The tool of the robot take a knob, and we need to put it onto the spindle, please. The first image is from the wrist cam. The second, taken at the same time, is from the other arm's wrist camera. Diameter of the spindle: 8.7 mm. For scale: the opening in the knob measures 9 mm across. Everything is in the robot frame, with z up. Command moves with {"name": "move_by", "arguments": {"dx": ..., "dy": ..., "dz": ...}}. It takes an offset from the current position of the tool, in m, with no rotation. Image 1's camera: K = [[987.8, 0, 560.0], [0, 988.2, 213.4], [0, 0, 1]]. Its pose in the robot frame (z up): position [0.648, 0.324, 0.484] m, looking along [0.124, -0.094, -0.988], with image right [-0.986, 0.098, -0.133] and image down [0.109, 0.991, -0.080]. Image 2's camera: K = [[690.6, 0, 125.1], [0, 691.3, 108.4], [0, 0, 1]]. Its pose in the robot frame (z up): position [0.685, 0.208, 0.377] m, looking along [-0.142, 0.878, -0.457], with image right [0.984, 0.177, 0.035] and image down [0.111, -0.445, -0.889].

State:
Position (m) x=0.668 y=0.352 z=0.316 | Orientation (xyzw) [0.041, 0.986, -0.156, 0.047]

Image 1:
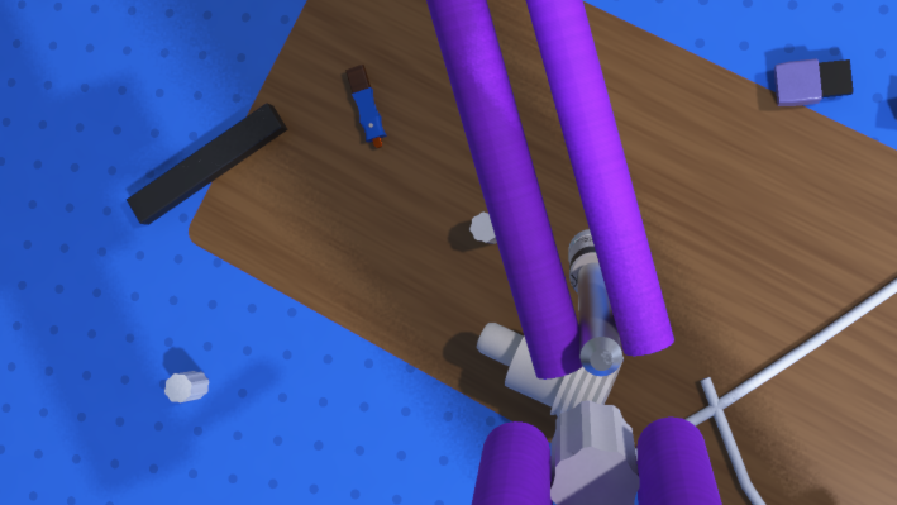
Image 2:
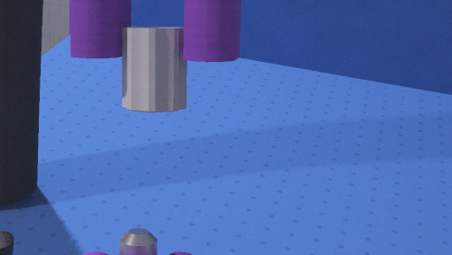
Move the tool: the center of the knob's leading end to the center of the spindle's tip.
{"name": "move_by", "arguments": {"dx": -0.001, "dy": -0.012, "dz": -0.026}}
